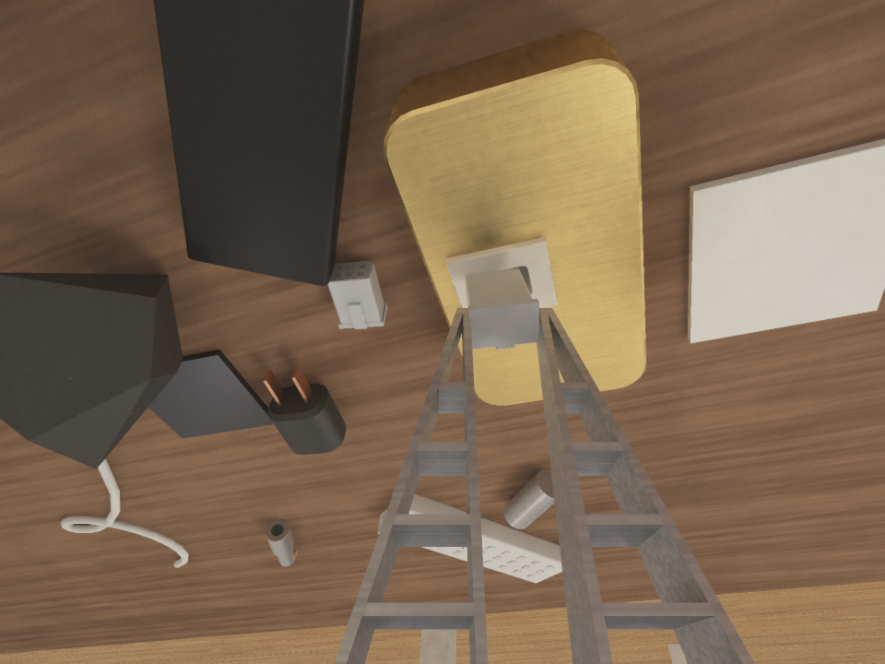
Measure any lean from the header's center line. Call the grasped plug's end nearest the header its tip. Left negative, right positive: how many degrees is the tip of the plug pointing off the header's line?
-6.4°

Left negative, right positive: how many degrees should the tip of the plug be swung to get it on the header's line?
6.4°

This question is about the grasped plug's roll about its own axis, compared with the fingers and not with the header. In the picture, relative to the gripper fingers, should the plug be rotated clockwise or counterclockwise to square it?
It should be rotated clockwise.

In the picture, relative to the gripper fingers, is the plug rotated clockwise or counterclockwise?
It's rotated counterclockwise.

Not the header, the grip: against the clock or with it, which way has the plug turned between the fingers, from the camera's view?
against

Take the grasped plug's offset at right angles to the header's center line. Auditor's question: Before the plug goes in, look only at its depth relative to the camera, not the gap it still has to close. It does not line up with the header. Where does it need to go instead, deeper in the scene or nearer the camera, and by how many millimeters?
Deeper in the scene, 4.8 mm

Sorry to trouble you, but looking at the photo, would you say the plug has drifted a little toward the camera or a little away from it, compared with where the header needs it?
toward

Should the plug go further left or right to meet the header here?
right

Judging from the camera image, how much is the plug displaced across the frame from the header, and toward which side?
3.1 mm toward the left

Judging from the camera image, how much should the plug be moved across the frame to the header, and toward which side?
3.1 mm toward the right

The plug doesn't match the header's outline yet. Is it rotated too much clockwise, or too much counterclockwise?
It's rotated too much clockwise.

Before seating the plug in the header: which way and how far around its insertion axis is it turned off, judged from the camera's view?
clockwise 10.9°

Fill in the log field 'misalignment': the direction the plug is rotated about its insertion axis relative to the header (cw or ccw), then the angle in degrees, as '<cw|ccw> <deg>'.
cw 10.9

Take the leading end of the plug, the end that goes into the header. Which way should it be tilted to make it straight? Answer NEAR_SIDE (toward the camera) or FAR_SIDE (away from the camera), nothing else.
NEAR_SIDE

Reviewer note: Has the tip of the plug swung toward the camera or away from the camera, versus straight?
The tip has swung 13.2° away from the camera.

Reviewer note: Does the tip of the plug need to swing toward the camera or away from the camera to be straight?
The tip needs to swing 13.2° toward the camera.
